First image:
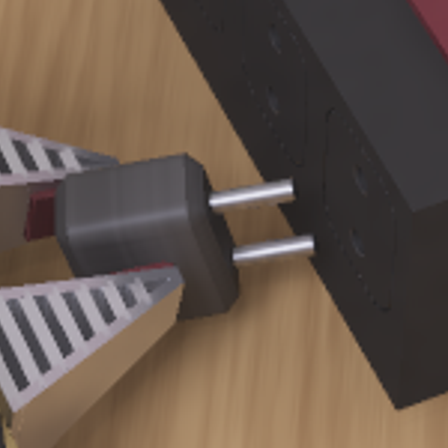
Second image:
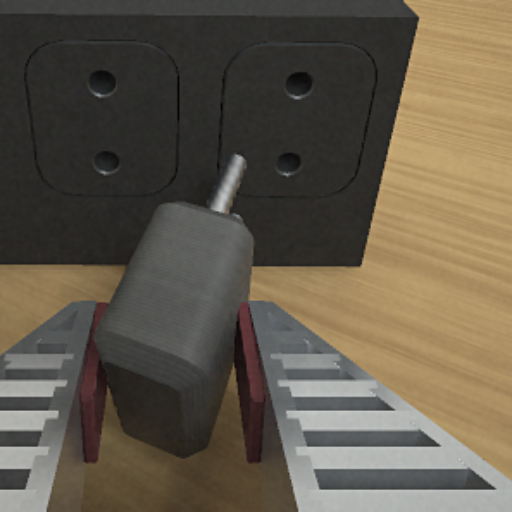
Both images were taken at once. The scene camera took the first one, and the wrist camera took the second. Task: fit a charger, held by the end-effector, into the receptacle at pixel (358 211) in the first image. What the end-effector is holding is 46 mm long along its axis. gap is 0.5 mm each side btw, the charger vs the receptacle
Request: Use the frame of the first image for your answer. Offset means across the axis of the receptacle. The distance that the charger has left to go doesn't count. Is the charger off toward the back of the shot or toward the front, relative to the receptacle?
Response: Toward the back

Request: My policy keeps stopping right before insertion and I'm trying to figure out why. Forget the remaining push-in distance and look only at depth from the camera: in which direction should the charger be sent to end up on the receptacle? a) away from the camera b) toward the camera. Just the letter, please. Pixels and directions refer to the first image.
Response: b

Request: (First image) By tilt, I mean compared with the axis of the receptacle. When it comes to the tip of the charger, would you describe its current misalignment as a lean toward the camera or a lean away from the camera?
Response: Toward

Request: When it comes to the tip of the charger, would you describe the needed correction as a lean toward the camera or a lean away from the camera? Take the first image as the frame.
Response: Away

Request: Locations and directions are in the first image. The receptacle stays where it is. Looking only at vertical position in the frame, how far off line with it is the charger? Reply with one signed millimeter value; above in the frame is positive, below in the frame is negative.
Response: +2.4 mm

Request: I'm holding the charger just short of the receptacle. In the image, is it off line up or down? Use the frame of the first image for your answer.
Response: up

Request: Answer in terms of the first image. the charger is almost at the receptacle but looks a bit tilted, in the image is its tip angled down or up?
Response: its tip is angled down.

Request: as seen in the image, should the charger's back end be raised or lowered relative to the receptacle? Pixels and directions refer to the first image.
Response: it should be lowered.
